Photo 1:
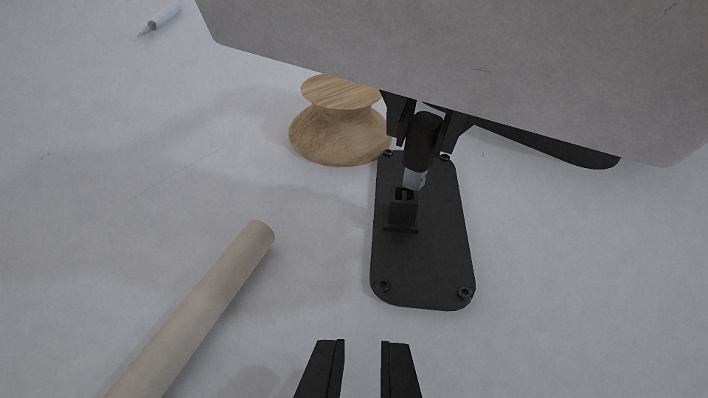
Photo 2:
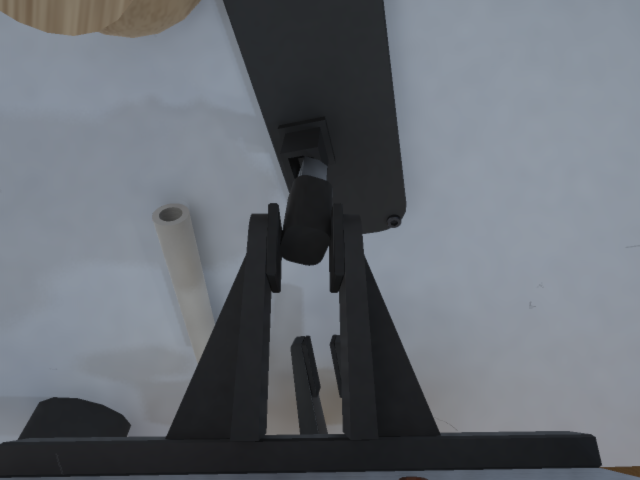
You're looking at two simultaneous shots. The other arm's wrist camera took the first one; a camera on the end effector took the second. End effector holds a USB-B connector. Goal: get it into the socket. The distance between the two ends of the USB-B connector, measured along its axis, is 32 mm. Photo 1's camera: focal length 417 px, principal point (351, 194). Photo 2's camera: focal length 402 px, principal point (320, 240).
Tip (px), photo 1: (414, 184)
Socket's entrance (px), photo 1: (404, 193)
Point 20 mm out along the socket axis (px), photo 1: (410, 156)
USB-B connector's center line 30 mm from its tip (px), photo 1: (424, 125)
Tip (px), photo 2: (312, 169)
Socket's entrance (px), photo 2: (303, 168)
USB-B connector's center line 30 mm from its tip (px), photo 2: (304, 239)
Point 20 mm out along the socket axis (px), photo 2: (297, 207)
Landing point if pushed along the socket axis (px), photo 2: (313, 162)
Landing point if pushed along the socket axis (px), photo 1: (412, 192)
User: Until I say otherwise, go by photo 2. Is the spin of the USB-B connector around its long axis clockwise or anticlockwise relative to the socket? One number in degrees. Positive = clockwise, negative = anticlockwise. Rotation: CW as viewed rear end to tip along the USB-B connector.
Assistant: 30
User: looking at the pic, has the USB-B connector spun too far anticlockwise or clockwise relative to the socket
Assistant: clockwise
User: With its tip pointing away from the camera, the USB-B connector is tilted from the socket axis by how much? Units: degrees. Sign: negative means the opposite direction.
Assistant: -2
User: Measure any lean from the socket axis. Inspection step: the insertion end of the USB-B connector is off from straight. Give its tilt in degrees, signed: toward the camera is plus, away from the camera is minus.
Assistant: 2°
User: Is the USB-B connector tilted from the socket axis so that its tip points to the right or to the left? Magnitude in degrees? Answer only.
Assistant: Left, 1°
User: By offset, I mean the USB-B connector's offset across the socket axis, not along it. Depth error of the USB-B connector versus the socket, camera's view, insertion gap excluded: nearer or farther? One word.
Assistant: nearer
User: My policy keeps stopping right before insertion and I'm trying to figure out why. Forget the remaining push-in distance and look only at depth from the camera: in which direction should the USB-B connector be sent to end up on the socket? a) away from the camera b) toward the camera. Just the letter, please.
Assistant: a
